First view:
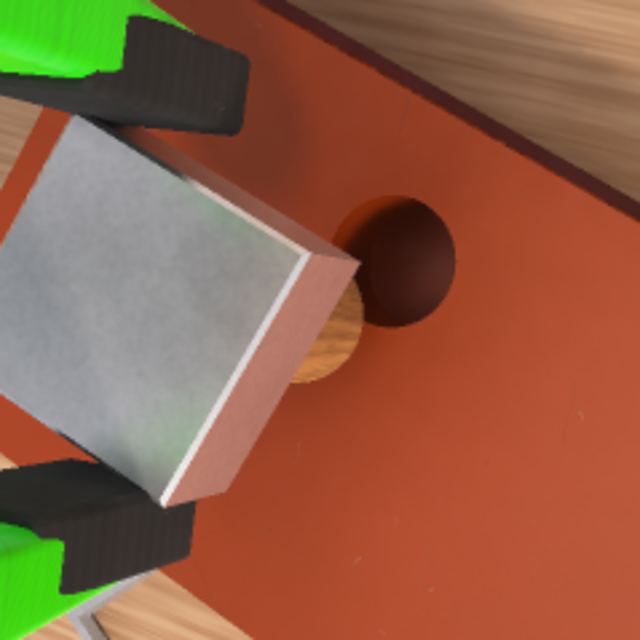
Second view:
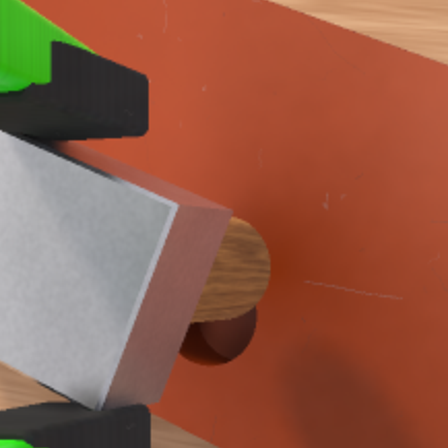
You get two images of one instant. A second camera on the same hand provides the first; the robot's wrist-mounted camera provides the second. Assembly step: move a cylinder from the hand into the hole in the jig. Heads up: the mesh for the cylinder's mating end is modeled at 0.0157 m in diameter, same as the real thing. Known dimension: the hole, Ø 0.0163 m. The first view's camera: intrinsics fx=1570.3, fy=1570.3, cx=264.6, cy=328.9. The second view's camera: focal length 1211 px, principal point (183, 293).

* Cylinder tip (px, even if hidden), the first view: (303, 315)
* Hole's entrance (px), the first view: (391, 261)
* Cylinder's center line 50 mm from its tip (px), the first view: (134, 305)
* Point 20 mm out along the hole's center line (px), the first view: (338, 254)
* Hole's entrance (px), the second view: (209, 316)
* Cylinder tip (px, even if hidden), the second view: (226, 267)
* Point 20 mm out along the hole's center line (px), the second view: (161, 318)
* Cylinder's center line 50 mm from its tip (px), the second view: (61, 267)
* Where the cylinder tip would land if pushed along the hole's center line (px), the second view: (248, 268)
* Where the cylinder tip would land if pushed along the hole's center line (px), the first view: (331, 315)
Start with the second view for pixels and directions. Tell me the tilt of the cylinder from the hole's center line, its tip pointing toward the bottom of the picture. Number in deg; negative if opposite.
-1
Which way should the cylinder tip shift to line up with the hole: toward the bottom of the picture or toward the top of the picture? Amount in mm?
Down, 7.6 mm
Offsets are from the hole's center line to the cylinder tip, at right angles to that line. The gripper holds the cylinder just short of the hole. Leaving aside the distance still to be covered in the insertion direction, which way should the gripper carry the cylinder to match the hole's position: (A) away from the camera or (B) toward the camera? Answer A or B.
A
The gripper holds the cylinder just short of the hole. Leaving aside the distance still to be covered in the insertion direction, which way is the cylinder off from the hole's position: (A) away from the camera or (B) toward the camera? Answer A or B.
B
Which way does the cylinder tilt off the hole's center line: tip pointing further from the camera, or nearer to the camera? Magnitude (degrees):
Nearer, 3°
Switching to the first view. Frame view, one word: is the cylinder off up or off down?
down
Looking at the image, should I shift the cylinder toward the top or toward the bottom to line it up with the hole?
Shift it toward the top of the image.
